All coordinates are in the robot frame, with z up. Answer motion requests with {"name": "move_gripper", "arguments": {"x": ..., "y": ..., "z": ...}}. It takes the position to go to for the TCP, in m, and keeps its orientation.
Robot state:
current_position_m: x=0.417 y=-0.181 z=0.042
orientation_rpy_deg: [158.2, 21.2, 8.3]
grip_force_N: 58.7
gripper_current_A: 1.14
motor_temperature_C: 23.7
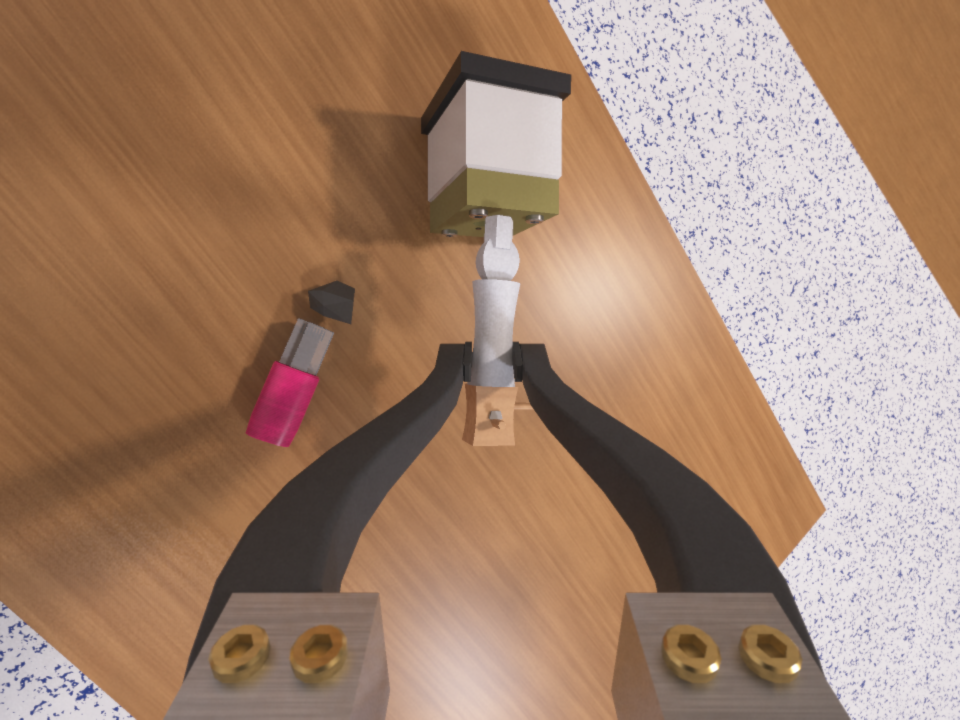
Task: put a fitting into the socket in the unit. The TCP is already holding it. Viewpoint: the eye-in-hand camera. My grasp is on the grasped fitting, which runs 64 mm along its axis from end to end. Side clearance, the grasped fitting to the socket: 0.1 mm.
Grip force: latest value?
58.7 N

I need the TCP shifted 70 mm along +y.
{"name": "move_gripper", "arguments": {"x": 0.417, "y": -0.111, "z": 0.042}}
